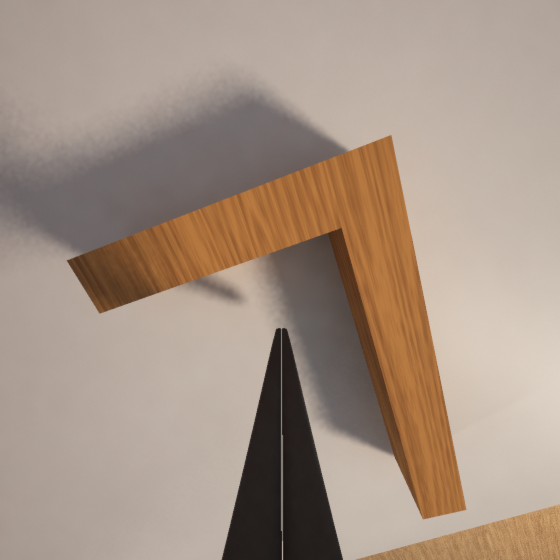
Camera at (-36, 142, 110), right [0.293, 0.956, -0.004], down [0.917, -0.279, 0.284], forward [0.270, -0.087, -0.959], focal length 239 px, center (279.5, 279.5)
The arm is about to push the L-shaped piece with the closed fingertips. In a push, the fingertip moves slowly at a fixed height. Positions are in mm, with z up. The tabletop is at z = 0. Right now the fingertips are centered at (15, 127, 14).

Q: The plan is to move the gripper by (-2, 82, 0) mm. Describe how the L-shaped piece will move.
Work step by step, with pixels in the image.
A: The push goes from (281, 333) to (469, 277).
In the image, it goes mostly right.
The center of mass is at (336, 316).
The push's line passes through the center of mass.
Pushing right, through the center of mass, slides it with almost no turn.
Answer: It slides along with almost no turn.
